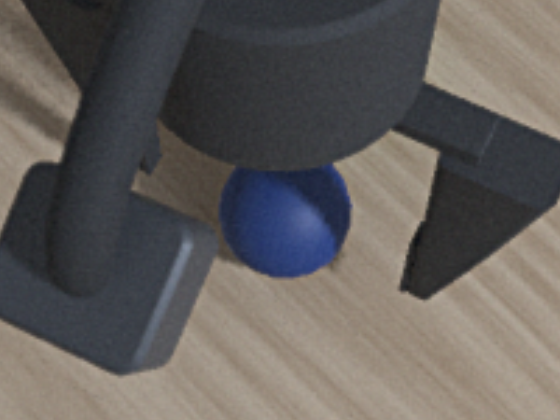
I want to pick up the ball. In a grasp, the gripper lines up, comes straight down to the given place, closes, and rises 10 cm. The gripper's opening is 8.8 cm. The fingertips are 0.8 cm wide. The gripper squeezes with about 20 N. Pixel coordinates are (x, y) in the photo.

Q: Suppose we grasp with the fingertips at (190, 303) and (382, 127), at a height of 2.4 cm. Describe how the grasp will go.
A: It's held firmly, and lifts cleanly.
